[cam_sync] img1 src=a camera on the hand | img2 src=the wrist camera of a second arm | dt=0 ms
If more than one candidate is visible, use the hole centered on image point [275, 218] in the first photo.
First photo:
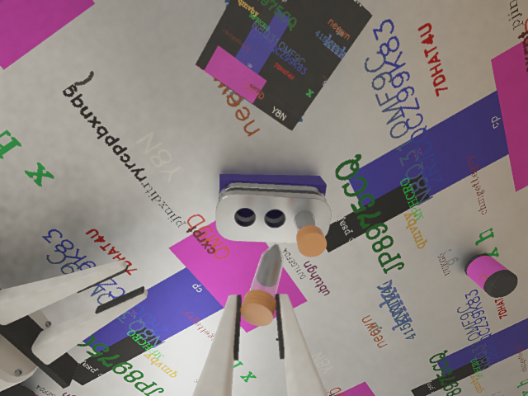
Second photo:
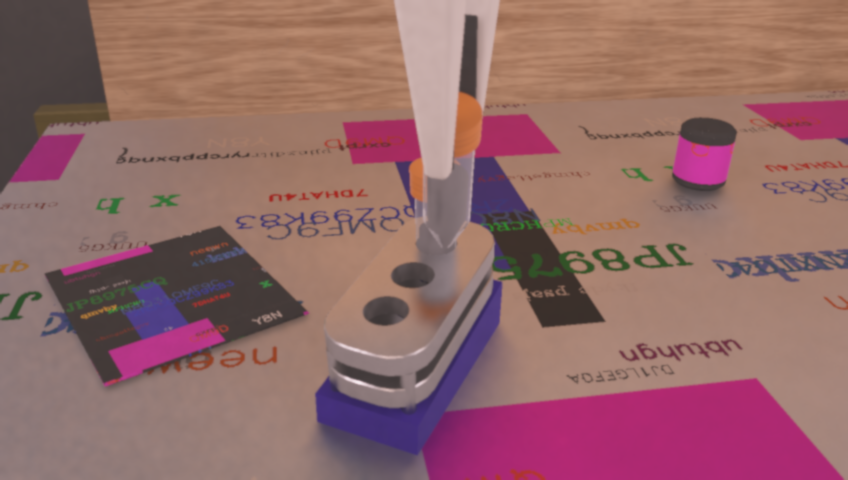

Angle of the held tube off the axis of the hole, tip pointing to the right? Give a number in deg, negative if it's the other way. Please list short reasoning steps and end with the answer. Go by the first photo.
Tip at (276, 245)
50 mm back along its center line: (259, 304)
If it were straight, that would be at (282, 298)
The difference has a component of 23.9 px to the left
At about 1.87 px/mm, that's 23.9 / 1.87 = 12.8 mm
Its rear end leans asin(12.8 / 50) = 15° that way, so its tip points to the right
So: 15

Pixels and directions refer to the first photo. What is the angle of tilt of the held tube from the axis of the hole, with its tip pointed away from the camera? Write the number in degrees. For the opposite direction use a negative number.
-5

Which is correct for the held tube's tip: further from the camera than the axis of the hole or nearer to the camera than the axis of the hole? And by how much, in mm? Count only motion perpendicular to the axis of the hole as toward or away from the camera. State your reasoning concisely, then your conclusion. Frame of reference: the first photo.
The first photo: tip at (276, 245), hole at (275, 218)
The second photo: tip at (445, 244), hole at (412, 274)
Let g be the gap along the axis, d the offset away from the first photo's camera, and s the offset to the right in the first photo
s ≈ -1.1 mm
In the first photo it looks 17.9 mm out along the axis: 0.49 g + 0.87 d = 17.9
In the second photo it looks 9.8 mm out along the axis: 0.8 g - 0.16 d + 0.57 s = 9.8
Solving: g = 15.4 mm, d = 11.9 mm
So: 11.9 mm further
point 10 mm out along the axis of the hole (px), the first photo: (275, 225)
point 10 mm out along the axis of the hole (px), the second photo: (411, 251)
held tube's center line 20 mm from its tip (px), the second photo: (446, 202)
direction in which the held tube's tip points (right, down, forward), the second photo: [0.00, 0.65, 0.76]
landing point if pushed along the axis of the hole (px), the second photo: (445, 281)
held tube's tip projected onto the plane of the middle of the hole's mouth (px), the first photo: (275, 233)

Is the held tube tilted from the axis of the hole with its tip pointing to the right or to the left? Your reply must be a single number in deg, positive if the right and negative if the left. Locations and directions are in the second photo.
-1

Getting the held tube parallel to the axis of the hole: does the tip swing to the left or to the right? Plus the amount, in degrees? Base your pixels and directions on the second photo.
1° right
